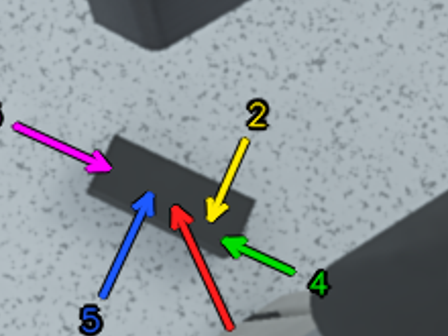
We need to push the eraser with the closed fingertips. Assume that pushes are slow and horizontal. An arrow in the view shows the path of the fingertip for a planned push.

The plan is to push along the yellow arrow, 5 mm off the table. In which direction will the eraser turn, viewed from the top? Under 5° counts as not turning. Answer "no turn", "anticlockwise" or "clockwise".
clockwise

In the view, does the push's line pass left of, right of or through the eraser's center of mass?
Right of it

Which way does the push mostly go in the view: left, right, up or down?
down
